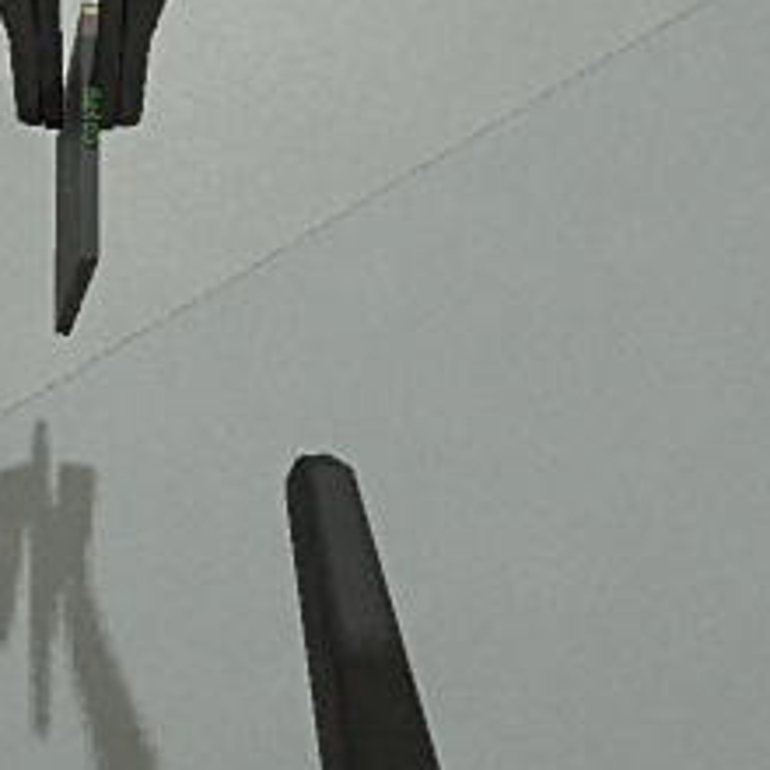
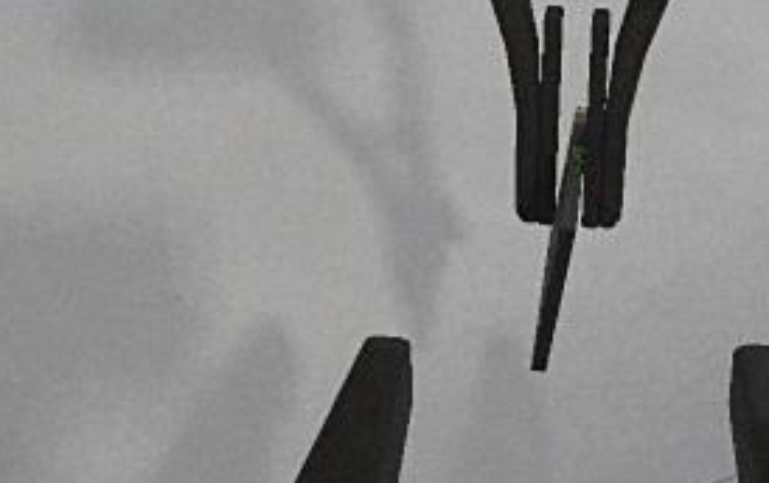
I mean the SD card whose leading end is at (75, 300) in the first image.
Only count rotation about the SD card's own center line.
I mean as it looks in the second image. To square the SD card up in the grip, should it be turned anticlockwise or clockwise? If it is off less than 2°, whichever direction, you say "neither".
anticlockwise
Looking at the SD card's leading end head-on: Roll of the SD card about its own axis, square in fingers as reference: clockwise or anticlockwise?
clockwise
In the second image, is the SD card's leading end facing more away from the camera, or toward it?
toward
